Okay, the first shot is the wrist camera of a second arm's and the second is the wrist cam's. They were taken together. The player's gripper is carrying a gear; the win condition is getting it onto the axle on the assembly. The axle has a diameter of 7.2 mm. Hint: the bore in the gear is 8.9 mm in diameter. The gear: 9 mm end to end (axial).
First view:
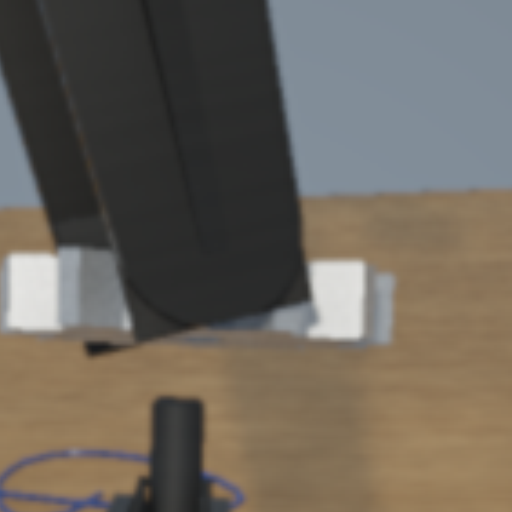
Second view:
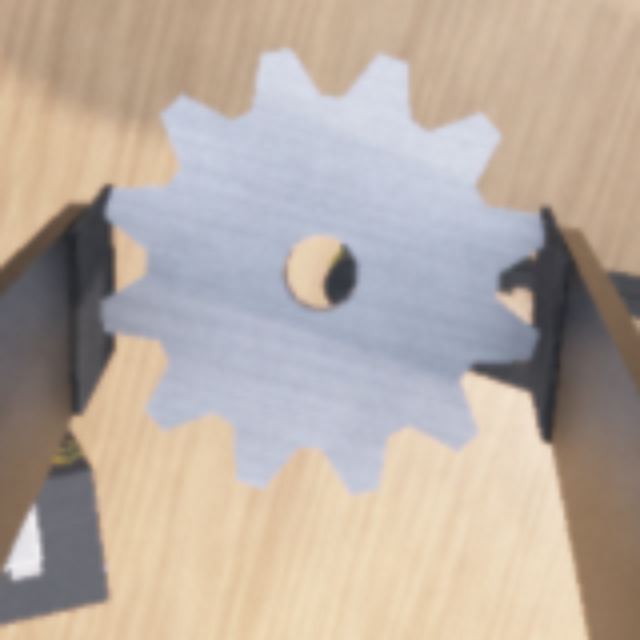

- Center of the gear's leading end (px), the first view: [192, 338]
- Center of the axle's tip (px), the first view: [178, 397]
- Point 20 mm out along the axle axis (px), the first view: [184, 244]
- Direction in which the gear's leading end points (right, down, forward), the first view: [-0.04, 1.00, 0.08]
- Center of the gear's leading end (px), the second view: [323, 270]
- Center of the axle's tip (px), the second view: [350, 286]
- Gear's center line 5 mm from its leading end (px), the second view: [322, 272]
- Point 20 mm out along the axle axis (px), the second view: [347, 295]
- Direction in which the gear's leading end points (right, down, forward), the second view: [0.04, -0.06, 1.00]
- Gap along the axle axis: 7.9 mm
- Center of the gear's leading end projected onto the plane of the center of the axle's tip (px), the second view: [325, 268]
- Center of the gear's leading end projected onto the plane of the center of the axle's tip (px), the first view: [190, 397]
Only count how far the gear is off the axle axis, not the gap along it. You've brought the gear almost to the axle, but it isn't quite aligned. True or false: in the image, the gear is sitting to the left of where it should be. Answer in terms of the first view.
False
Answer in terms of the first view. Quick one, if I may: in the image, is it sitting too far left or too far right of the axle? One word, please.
right
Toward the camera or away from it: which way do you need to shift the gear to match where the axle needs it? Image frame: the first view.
Toward
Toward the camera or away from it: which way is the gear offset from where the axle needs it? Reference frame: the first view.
Away
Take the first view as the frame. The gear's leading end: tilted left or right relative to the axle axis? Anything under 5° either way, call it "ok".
ok
